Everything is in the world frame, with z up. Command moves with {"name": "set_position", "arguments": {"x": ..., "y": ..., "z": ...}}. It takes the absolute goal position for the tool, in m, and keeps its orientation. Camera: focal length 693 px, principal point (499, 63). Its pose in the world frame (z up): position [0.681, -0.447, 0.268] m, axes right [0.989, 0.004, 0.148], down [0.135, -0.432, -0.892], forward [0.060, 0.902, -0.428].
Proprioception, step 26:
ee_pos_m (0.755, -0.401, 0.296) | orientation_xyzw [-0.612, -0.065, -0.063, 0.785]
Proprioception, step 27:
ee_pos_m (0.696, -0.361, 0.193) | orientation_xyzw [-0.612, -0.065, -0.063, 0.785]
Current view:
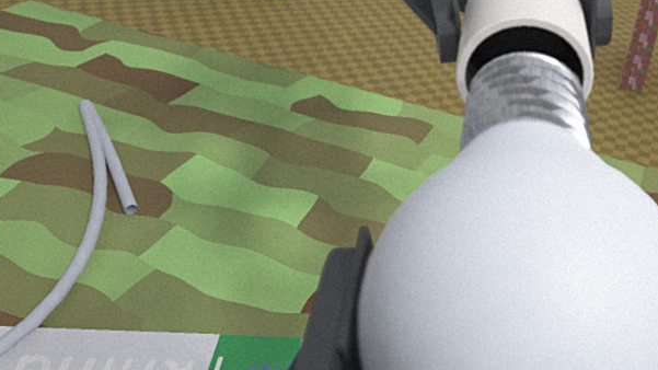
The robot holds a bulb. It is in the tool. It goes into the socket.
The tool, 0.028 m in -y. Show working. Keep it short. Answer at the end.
Now at (0.696, -0.361, 0.193)
Move by (0.000, -0.028, 0.000)
x: 0.696 + 0.000 = 0.696
y: -0.361 - 0.028 = -0.389
z: 0.193 + 0.000 = 0.193
So: {"name": "set_position", "arguments": {"x": 0.696, "y": -0.389, "z": 0.193}}
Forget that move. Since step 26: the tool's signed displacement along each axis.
(-0.059, 0.040, -0.103)
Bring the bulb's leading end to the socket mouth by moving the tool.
{"name": "set_position", "arguments": {"x": 0.696, "y": -0.352, "z": 0.194}}
